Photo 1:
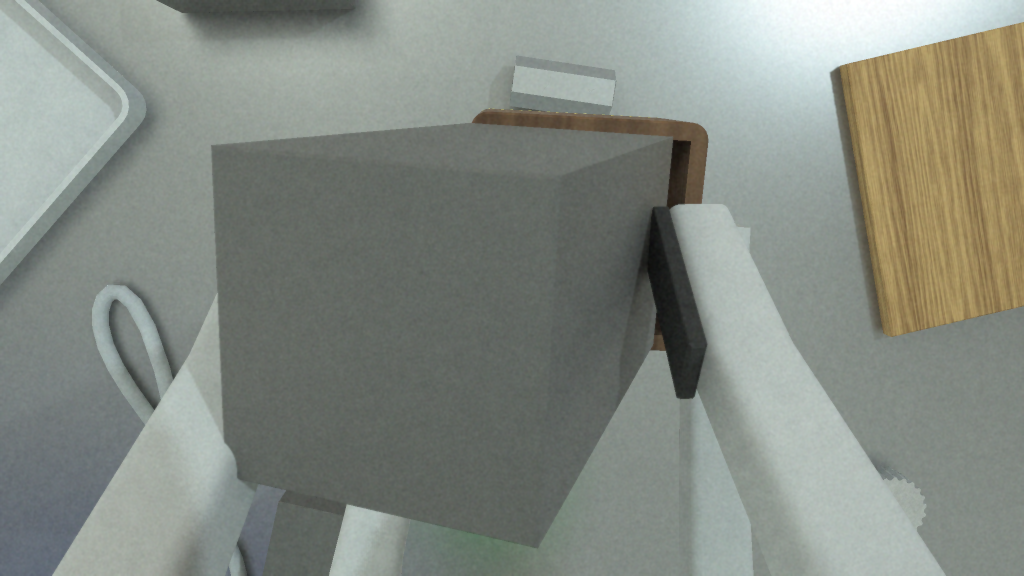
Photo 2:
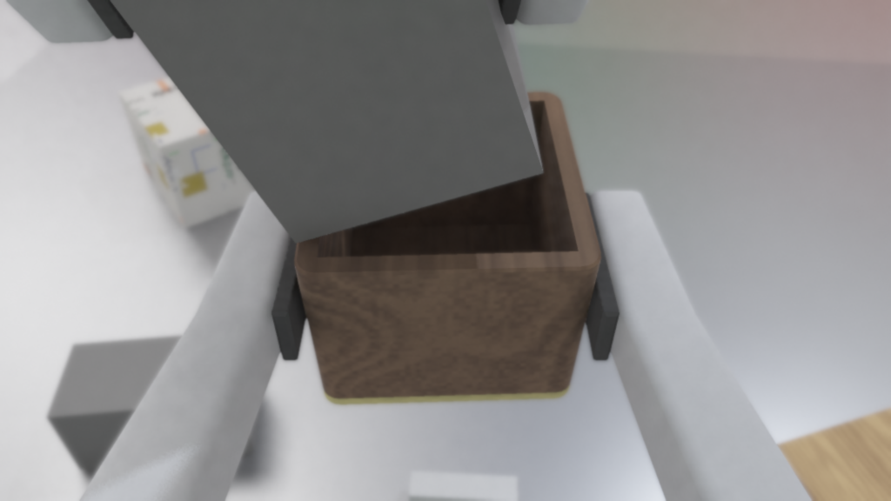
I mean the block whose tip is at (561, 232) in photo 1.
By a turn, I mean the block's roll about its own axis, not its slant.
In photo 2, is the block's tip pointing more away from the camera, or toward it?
Away
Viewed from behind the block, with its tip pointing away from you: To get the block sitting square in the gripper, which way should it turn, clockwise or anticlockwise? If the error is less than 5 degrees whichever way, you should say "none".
none
